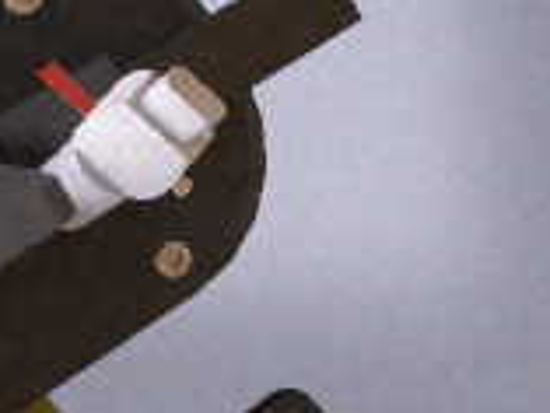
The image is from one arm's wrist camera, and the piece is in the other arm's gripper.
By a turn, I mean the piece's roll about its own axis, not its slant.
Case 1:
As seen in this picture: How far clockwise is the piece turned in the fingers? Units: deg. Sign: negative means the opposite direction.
-17
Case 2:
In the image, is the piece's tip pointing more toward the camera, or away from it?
Toward
